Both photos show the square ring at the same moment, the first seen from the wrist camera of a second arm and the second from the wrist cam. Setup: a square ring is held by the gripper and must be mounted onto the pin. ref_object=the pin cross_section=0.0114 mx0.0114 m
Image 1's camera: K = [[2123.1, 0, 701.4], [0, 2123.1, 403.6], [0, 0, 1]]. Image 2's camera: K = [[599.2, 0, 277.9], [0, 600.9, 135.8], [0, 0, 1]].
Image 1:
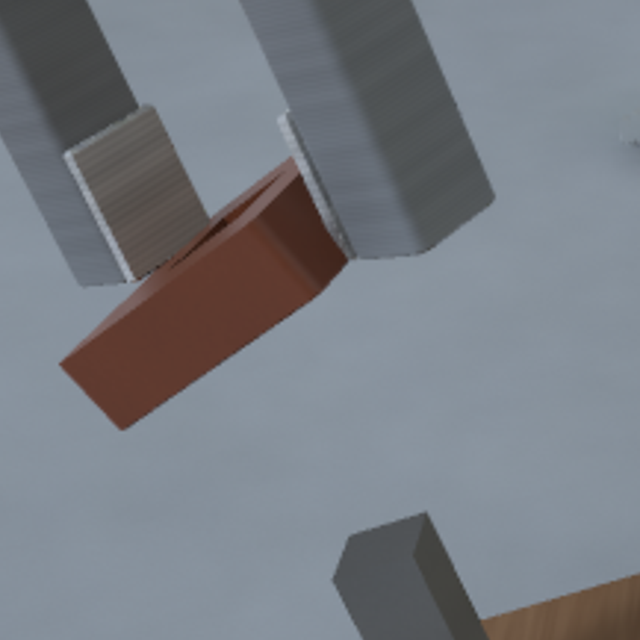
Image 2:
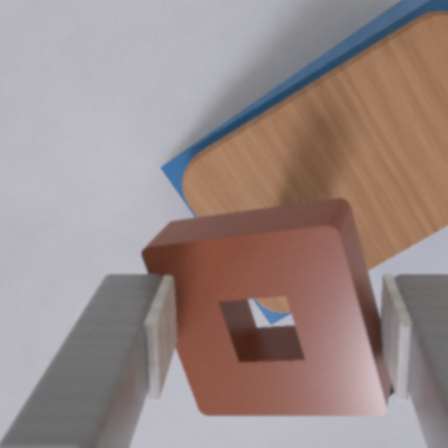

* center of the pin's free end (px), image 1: (380, 545)
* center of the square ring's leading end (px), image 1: (290, 286)
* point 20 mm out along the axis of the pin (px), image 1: (315, 415)
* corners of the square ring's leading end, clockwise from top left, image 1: (266, 278), (458, 140), (319, 295), (116, 436)
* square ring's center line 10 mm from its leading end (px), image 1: (238, 227)
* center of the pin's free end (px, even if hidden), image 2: (302, 270)
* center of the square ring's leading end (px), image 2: (278, 296)
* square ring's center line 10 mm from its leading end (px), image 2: (263, 325)
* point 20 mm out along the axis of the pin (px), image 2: (307, 309)
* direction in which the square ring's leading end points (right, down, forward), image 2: [0.29, -0.33, 0.90]
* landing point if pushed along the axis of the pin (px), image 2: (276, 233)
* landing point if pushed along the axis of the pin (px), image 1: (394, 498)
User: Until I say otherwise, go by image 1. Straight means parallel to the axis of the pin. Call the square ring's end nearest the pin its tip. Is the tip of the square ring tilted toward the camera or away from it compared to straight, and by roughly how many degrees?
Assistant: Toward the camera, 11°
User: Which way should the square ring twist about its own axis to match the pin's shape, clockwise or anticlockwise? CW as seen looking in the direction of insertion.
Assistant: anticlockwise
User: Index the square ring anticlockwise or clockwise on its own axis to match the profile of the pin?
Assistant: anticlockwise
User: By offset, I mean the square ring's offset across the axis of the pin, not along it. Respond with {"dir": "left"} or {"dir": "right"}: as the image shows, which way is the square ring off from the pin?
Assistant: {"dir": "right"}
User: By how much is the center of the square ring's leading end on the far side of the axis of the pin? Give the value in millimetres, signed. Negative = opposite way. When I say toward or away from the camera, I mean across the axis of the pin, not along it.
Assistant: 12
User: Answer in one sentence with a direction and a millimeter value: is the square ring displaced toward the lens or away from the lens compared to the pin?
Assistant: It is displaced 12 mm away from the lens.
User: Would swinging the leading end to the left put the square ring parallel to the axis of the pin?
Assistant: yes
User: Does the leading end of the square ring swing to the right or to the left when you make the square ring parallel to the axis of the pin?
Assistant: left
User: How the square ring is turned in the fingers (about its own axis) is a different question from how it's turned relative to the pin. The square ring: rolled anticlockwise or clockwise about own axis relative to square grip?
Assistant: anticlockwise
